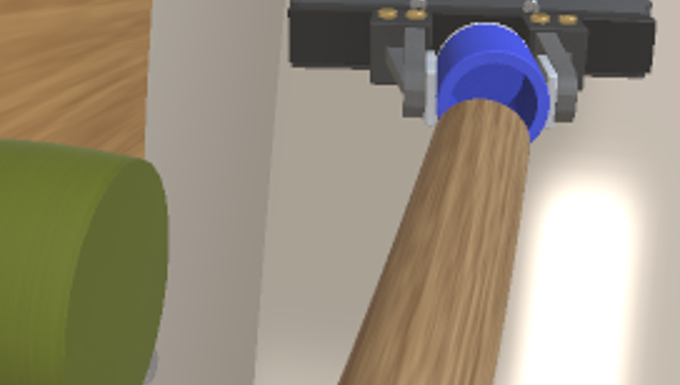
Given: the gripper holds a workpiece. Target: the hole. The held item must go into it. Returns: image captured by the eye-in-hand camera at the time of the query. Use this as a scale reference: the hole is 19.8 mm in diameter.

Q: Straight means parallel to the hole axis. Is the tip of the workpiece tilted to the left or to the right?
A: The tip is tilted to the right.
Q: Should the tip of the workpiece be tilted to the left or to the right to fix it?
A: The tip should be tilted to the left.
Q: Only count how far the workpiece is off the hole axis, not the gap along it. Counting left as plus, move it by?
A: -4 mm
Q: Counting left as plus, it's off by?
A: 4 mm
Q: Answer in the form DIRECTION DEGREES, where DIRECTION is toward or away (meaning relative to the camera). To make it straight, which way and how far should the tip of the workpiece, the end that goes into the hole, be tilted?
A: away 5
